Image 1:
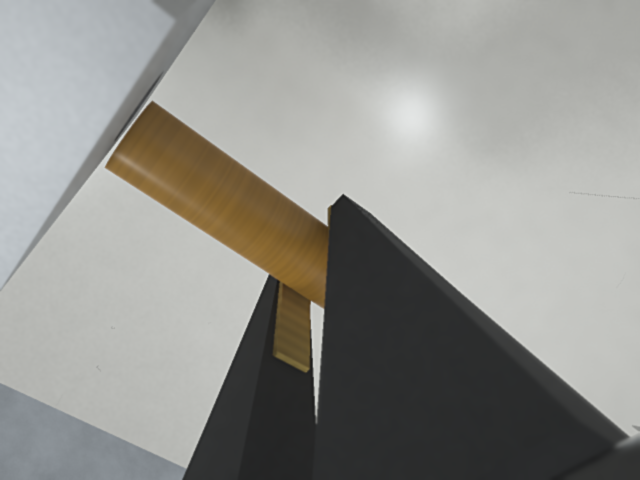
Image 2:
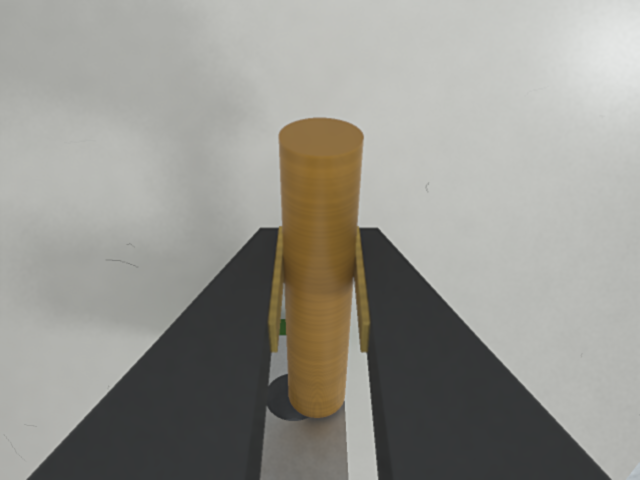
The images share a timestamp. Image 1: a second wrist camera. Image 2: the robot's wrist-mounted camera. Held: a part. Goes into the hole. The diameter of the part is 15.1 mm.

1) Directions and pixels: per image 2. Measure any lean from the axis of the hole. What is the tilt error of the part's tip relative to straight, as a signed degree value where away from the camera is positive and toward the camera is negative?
+2°

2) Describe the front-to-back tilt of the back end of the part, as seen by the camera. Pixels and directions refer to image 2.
Leaning toward the camera

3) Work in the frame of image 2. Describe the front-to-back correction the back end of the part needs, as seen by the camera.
Leaning away from the camera

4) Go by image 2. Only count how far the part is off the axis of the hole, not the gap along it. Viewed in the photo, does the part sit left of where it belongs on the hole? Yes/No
No

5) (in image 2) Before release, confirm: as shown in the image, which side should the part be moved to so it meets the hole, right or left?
Left
